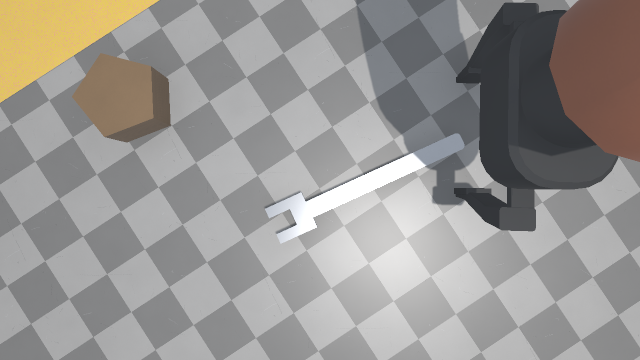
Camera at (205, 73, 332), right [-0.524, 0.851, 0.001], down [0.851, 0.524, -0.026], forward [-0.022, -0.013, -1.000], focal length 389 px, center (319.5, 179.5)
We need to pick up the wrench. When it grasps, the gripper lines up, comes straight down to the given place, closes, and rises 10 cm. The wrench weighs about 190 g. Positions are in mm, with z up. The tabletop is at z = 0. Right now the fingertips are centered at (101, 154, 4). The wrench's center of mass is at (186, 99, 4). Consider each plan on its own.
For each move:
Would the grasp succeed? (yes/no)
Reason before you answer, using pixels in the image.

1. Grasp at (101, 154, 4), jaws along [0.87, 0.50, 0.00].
Open fingertips: (465, 188) and (467, 83)
Their height above the table: 4 mm
Way in: clear.
The fingers overlap it by 5 mm from their tips.
They meet a corner or a slope.
That's too steep for friction to hold.
Answer: no

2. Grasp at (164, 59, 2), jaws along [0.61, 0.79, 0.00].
Open fingertips: (312, 91) and (350, 189)
Their height above the table: 2 mm
Way in: a finger hits the wrench at (340, 193).
Answer: no

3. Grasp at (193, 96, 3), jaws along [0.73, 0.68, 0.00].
Open fingertips: (339, 141) and (361, 244)
Their height above the table: 3 mm
Way in: clear.
The fingers overlap it by 6 mm from their tips.
Width at the pads: 18 mm
Once gripped, the pads press on it head-on.
Weight: about 190 g
Center of mass: (358, 186), 8 mm horizontally from the middle of where it's gripped
The pads can hold that.
Answer: yes
